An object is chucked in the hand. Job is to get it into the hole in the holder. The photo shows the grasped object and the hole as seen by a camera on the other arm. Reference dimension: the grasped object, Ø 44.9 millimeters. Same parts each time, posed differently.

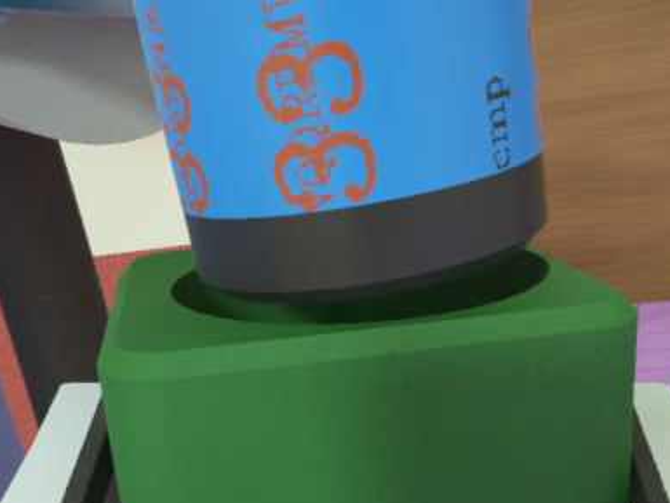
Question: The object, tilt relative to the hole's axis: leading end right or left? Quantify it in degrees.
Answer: 6° right
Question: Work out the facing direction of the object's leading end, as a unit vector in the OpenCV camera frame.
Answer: [0.16, 0.91, 0.38]

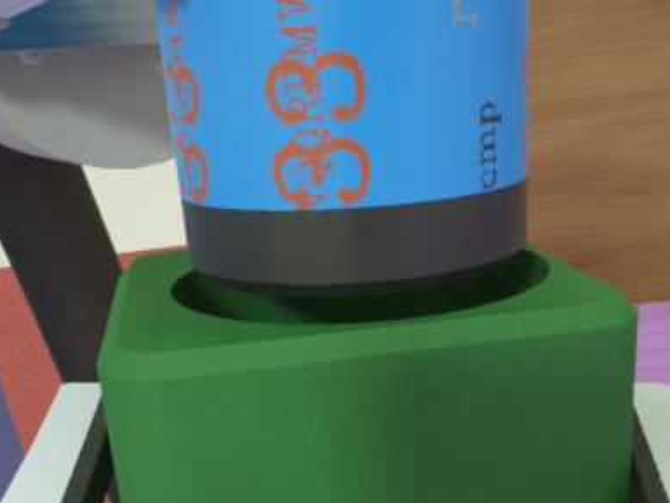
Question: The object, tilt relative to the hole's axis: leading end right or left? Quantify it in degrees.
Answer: 0°
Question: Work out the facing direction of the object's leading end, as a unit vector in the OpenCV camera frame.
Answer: [0.06, 0.93, 0.36]

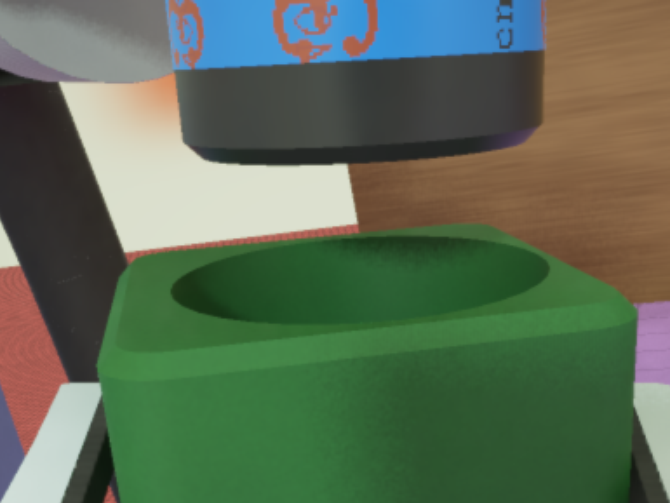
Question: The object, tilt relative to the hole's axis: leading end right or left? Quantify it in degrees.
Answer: 0°
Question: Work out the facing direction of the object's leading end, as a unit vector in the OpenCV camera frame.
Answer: [0.05, 0.93, 0.36]

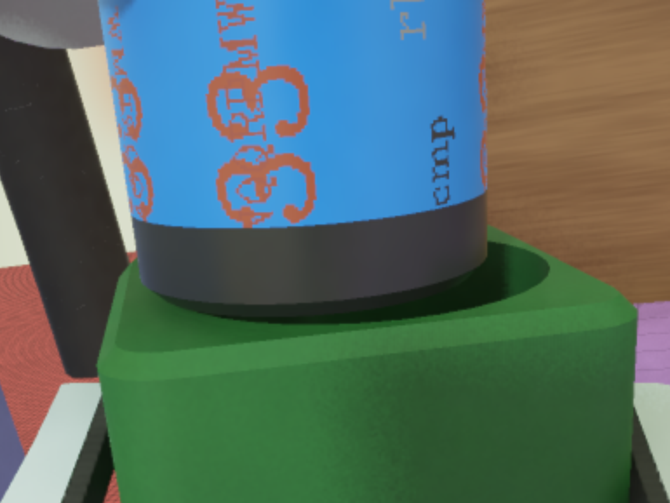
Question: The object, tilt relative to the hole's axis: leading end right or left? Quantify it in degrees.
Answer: 0°
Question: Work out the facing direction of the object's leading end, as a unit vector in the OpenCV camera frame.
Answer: [0.06, 0.93, 0.36]
